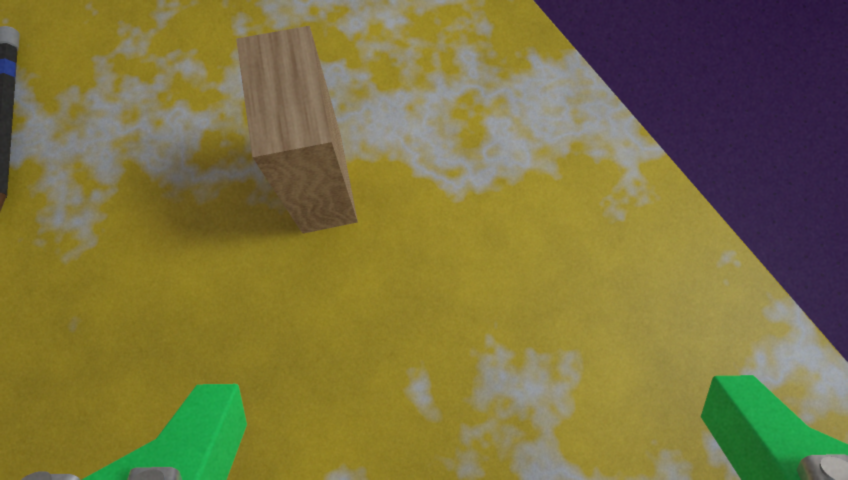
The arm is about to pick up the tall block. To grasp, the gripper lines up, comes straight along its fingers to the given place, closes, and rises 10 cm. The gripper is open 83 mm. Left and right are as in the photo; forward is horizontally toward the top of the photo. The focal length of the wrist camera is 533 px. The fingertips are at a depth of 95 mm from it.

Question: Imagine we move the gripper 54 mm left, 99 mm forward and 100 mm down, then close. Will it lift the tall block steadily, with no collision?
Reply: Yes
